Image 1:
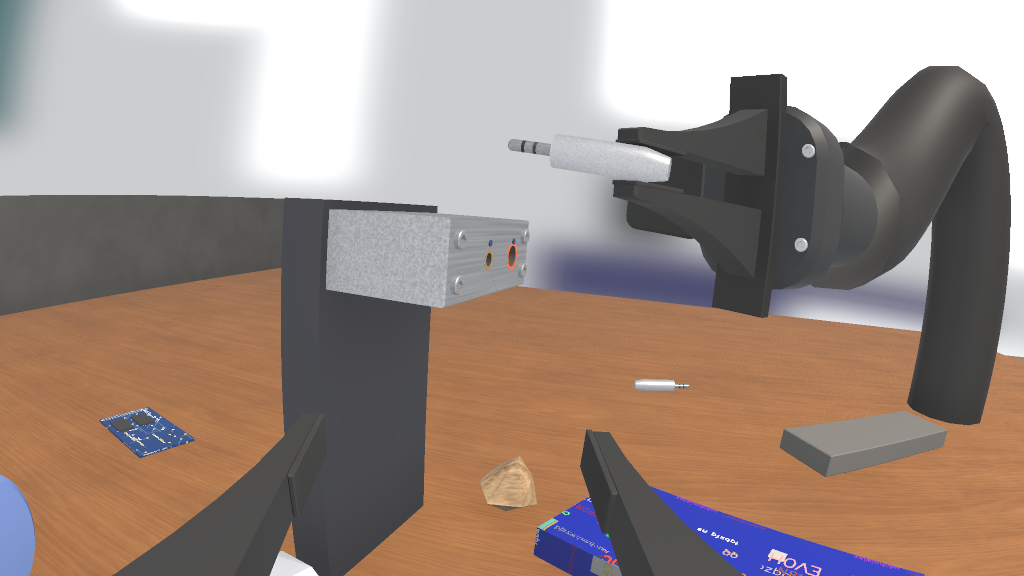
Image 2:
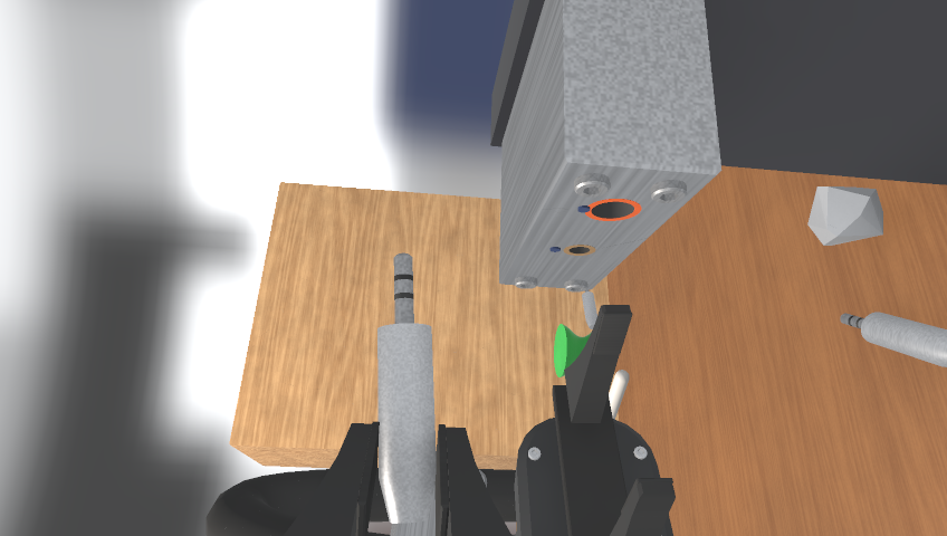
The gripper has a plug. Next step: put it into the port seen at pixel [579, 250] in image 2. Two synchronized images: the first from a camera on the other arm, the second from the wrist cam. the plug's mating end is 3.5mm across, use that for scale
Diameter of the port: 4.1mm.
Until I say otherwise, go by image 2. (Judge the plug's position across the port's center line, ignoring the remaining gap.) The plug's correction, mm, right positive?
33.8 mm
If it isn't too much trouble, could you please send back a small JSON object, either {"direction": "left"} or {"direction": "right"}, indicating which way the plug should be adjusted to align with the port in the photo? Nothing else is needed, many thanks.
{"direction": "right"}
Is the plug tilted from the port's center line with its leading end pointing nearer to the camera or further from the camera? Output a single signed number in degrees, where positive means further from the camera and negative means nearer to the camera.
-1.7
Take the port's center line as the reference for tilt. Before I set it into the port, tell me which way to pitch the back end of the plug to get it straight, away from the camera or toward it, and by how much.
Toward the camera by 1.7°
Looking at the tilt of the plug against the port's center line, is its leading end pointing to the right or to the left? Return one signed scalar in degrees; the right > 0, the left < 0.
-5.1
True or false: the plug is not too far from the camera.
True
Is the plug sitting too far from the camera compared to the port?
No
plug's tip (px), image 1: (509, 144)
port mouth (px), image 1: (488, 259)
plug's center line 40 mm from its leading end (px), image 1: (646, 165)
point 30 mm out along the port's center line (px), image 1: (588, 271)
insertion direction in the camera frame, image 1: [-0.93, -0.12, 0.33]
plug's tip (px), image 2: (403, 255)
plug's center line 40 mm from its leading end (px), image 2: (408, 480)
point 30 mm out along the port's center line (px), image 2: (582, 407)
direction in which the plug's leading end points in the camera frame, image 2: [-0.05, -0.96, 0.28]
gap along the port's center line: 3.6 mm
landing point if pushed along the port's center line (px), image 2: (404, 237)
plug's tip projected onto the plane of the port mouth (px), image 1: (498, 144)
